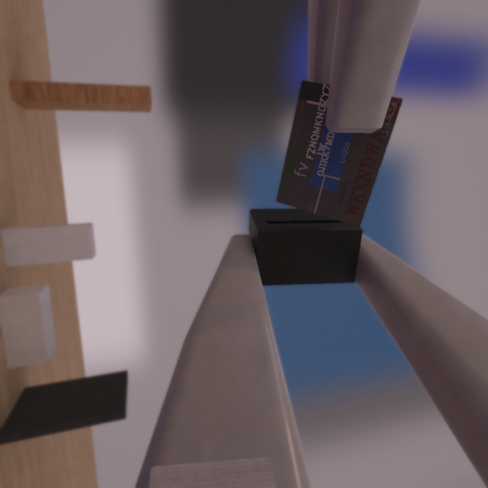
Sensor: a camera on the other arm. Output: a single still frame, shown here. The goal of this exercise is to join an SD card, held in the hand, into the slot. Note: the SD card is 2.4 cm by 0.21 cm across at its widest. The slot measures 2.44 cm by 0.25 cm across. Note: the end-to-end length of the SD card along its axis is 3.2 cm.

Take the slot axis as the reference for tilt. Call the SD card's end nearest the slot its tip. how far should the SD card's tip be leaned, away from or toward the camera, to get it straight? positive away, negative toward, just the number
-2°
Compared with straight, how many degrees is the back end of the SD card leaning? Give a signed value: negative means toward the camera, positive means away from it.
-2°
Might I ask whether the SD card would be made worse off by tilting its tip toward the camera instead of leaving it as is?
No
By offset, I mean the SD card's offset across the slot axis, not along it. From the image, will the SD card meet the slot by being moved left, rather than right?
Yes
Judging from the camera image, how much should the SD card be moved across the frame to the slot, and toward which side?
3.0 mm toward the left
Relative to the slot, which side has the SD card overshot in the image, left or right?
Right
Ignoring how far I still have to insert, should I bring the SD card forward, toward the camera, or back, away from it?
I should bring it back.
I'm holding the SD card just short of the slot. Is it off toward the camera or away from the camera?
It's off toward the camera.
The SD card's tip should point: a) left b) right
b
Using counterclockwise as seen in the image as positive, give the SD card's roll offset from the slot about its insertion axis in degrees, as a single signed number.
-30
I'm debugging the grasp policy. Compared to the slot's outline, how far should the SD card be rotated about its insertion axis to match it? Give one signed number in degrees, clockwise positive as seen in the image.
-30°
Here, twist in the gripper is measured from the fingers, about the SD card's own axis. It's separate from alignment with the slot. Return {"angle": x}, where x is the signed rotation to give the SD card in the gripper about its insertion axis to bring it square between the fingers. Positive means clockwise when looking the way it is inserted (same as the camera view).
{"angle": -30}
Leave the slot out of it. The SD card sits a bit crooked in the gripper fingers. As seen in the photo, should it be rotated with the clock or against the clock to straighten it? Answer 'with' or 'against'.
against
